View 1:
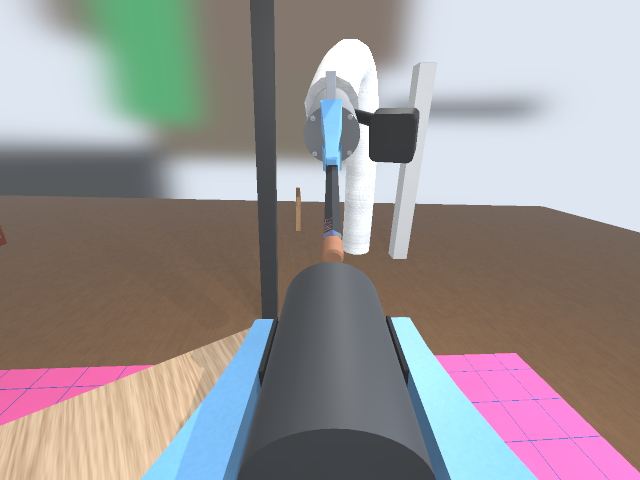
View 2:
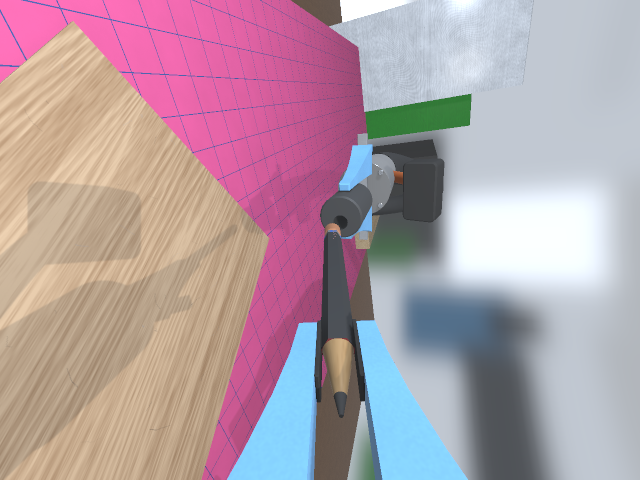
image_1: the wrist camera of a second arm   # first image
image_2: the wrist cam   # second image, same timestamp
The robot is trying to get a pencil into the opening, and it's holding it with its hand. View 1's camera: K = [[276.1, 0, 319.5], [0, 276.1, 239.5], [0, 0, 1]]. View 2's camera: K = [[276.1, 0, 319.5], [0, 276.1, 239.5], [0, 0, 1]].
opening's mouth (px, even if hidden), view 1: (320, 302)
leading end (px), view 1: (332, 259)
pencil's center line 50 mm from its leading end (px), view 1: (332, 203)
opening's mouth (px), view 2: (340, 222)
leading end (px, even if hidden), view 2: (332, 230)
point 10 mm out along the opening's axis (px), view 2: (337, 226)
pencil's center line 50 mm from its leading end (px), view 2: (333, 264)
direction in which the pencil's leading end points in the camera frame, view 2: [0.03, -0.34, 0.94]
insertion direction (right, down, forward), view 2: [0.30, -0.36, 0.88]
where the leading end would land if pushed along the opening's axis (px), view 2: (343, 216)
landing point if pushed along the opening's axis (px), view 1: (334, 296)
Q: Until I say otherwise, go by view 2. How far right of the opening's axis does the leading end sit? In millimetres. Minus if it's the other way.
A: 1.9
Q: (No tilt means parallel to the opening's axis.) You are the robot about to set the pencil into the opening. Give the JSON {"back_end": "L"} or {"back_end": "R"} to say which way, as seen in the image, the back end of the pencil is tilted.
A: {"back_end": "R"}
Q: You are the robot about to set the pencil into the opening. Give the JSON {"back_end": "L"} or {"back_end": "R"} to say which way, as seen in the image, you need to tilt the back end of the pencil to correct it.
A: {"back_end": "L"}
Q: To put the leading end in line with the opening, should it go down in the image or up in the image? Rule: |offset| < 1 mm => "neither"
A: down
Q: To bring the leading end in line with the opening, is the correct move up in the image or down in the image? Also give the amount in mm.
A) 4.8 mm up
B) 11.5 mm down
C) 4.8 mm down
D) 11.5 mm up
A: C
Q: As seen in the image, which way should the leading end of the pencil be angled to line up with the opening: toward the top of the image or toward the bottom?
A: top
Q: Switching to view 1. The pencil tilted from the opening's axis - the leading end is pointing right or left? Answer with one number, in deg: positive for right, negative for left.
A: -1
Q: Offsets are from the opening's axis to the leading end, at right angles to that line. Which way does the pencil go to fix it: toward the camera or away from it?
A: Away from the camera, 2.4 mm.
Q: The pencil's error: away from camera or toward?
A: Toward the camera.
